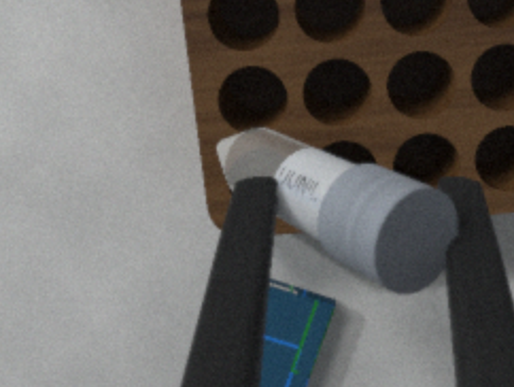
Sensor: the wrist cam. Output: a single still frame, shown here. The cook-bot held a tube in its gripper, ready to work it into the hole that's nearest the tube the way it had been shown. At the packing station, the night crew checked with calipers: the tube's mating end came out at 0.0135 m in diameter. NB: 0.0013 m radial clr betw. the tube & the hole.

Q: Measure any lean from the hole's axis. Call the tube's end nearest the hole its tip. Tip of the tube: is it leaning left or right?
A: Left.
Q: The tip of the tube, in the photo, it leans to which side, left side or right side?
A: left
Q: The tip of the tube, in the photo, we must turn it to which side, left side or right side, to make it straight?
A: right
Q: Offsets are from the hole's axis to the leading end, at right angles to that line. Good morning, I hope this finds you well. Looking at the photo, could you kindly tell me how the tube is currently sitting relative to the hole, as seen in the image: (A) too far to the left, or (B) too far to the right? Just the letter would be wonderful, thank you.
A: A
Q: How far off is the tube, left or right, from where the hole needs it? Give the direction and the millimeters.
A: 4 mm left
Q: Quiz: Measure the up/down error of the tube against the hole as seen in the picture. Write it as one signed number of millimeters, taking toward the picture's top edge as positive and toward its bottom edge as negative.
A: -3 mm
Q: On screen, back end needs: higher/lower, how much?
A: Higher, 2°
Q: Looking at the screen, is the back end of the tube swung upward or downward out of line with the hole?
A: downward
